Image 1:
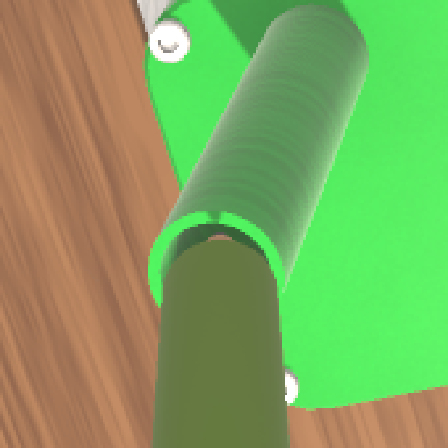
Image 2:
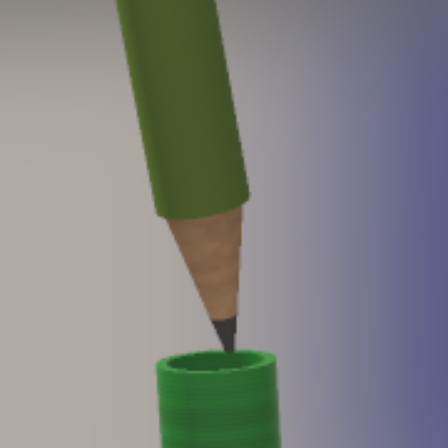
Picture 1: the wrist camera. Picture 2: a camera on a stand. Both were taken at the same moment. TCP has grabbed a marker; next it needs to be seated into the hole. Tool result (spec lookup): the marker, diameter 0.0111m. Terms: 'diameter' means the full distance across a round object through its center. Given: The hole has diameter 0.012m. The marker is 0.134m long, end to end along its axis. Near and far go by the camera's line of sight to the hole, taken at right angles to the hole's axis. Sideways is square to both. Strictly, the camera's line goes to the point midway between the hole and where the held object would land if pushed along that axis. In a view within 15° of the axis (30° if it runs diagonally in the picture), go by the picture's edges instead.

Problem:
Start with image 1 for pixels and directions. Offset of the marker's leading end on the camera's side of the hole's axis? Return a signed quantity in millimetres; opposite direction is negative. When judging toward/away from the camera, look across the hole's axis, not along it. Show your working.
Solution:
Image 1: leading end at [219, 236], hole at [215, 276]
Image 2: leading end at [229, 351], hole at [215, 361]
Let g be the gap along the axis, d the offset away from image 1's camera, and s the offset to the right in image 1
s ≈ -1.3 mm
In image 1 it looks -3.9 mm out along the axis: 0.42 g + 0.91 d + 0.01 s = -3.9
In image 2 it looks 1.1 mm out along the axis: 0.98 g + 0.19 d - 0.02 s = 1.1
Solving: g = 2.1 mm, d = -5.2 mm
Final answer: 5.2

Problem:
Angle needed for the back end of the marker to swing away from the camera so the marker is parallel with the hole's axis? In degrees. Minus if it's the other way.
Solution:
9

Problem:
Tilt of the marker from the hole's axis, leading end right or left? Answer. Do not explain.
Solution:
Left
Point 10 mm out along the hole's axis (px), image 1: [198, 314]
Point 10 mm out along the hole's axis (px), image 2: [210, 282]
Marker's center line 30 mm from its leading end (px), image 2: [187, 119]
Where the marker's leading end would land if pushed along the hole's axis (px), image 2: [230, 368]
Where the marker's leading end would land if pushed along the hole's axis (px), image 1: [223, 228]
